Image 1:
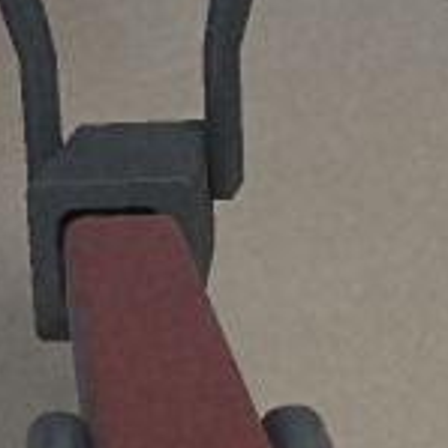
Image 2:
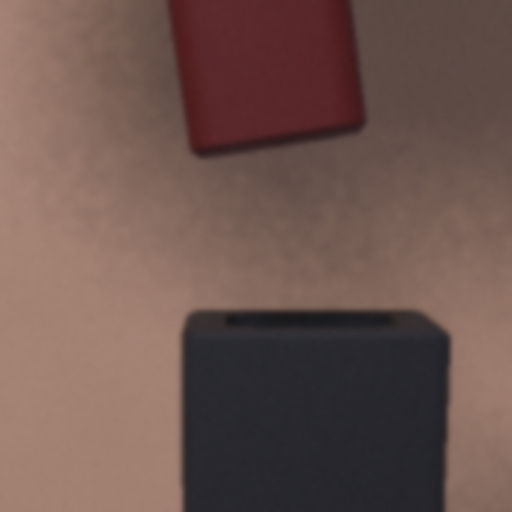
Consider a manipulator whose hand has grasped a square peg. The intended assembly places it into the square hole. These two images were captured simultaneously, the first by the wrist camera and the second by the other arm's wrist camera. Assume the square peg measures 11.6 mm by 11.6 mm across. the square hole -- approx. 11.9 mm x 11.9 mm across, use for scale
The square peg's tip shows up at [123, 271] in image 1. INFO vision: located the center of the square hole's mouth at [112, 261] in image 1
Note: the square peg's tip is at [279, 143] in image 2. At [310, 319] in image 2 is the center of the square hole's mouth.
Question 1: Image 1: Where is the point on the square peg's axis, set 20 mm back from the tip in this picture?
[137, 326]
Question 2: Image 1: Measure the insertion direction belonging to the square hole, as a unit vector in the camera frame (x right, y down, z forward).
[0.08, -0.29, 0.95]
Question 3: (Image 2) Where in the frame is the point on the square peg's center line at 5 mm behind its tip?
[268, 64]
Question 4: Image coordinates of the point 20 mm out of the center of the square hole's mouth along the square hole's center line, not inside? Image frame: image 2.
[315, 12]
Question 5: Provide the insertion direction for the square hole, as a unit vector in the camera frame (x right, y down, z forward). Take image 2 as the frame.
[0.00, 0.95, 0.30]
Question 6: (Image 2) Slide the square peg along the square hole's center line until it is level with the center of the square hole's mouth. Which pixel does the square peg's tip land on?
[277, 321]
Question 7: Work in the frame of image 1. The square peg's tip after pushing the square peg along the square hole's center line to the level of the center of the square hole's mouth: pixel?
[133, 247]
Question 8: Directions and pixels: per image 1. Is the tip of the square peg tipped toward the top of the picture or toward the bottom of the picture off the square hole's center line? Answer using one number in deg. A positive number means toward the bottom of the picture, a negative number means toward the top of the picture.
-2
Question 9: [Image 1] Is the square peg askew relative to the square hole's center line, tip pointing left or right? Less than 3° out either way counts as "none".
left
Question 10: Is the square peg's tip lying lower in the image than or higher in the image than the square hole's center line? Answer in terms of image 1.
higher
